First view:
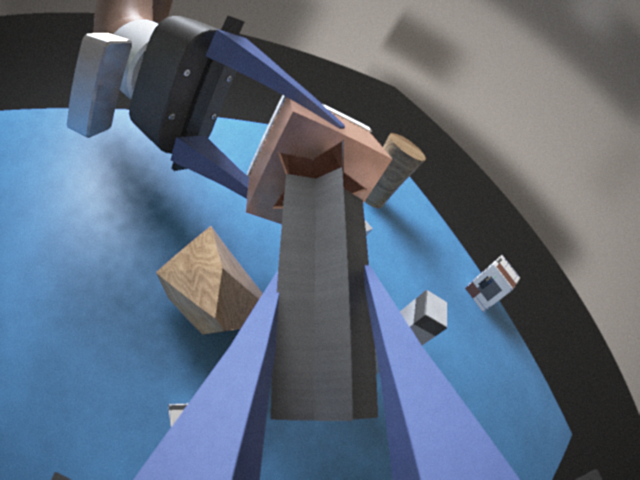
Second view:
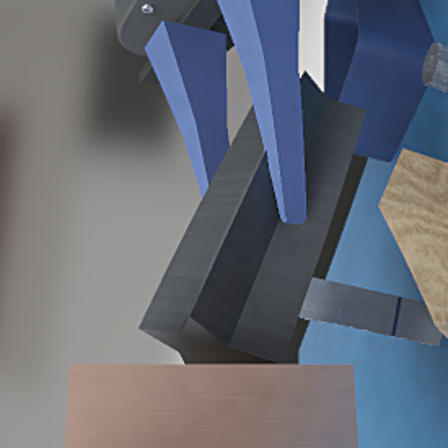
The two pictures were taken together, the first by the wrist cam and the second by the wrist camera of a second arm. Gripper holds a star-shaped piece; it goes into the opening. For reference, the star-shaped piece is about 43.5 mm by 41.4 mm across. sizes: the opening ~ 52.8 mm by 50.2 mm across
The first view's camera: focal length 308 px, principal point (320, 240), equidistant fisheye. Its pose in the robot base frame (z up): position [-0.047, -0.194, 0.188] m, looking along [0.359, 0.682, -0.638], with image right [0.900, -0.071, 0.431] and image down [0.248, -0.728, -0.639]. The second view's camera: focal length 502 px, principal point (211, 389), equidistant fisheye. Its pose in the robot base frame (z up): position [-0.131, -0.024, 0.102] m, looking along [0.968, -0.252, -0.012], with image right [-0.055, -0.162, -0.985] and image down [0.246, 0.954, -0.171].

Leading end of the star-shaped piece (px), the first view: (320, 195)
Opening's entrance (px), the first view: (317, 184)
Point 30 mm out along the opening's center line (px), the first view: (326, 214)
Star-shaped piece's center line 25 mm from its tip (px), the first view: (320, 235)
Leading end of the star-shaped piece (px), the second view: (211, 356)
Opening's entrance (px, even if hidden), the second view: (211, 396)
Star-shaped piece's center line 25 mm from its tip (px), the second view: (241, 284)
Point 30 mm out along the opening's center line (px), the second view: (211, 298)
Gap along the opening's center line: 1.2 cm
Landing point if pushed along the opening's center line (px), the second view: (211, 396)
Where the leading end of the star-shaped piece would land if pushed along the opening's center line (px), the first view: (317, 184)

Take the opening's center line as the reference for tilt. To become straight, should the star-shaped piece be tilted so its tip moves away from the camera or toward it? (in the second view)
It should be tilted so its tip moves away from the camera.

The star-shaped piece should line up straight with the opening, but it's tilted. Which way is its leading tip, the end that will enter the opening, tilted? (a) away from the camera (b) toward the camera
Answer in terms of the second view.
b

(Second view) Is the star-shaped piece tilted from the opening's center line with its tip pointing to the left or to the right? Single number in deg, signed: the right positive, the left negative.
-21

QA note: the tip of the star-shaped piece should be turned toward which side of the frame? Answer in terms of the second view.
Right

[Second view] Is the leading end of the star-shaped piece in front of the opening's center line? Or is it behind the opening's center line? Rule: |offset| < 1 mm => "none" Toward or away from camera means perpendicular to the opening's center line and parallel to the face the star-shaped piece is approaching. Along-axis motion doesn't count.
none

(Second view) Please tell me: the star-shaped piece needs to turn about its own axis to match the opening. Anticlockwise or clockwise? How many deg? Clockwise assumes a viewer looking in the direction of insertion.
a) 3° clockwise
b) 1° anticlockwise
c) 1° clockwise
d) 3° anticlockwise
a
